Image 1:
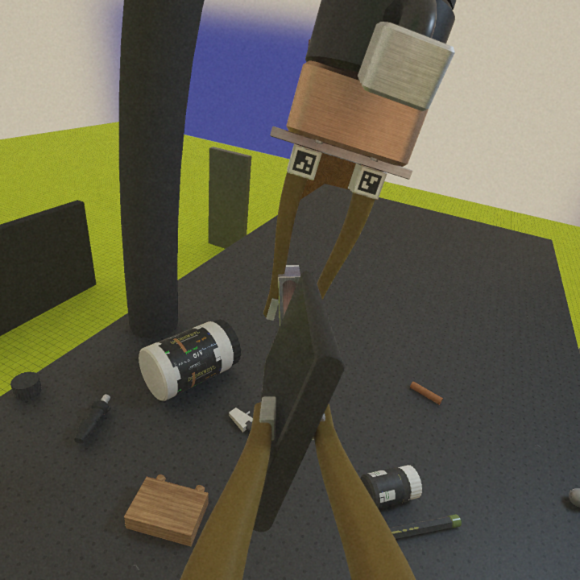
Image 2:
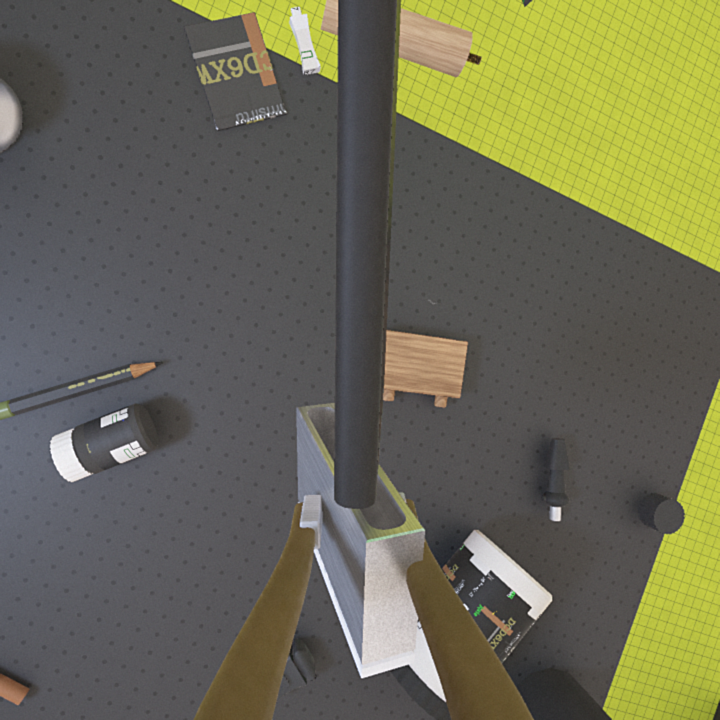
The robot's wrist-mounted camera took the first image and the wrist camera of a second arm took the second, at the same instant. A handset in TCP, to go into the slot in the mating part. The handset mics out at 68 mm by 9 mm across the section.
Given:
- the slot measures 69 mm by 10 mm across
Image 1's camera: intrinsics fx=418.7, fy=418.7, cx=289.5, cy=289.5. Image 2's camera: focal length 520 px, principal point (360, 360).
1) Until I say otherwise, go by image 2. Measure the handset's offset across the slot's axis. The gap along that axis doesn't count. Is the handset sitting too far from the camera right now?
No
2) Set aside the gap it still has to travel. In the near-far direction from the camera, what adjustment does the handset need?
Move it farther from the camera.
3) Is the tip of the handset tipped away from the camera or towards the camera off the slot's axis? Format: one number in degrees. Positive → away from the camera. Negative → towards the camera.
0
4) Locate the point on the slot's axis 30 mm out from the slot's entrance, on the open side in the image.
(349, 361)
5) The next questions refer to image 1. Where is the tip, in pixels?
(289, 320)
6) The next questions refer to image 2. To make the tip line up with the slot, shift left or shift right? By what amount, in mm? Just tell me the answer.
4 mm left
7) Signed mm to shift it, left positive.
4 mm
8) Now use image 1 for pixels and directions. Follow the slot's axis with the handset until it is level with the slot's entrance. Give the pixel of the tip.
(289, 314)
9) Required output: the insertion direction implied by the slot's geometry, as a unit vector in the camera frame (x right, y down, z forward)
[-0.01, -0.23, 0.97]
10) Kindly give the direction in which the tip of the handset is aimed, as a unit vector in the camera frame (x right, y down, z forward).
[-0.01, -0.23, 0.97]
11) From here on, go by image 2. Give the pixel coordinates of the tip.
(364, 431)
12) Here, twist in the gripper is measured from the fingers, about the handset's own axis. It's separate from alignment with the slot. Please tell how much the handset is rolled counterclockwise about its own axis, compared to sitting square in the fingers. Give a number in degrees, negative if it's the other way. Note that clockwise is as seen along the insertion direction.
-23
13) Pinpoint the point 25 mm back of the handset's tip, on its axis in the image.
(366, 343)
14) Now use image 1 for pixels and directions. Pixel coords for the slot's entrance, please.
(290, 330)
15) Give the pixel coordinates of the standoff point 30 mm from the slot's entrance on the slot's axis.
(291, 346)
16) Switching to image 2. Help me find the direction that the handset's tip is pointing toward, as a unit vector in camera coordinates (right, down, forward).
[-0.02, 0.94, 0.35]
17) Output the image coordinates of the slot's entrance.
(348, 455)
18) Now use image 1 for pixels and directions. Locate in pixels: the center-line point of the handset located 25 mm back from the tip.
(289, 333)
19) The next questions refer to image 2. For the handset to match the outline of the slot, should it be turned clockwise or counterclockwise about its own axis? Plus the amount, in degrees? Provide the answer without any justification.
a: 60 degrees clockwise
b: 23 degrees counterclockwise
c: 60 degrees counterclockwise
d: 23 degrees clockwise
b
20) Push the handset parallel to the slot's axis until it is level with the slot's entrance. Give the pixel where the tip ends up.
(362, 475)
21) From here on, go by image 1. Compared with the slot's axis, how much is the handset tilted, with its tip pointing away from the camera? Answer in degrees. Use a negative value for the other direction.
0
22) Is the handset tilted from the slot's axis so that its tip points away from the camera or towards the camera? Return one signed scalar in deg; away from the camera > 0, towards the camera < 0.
0
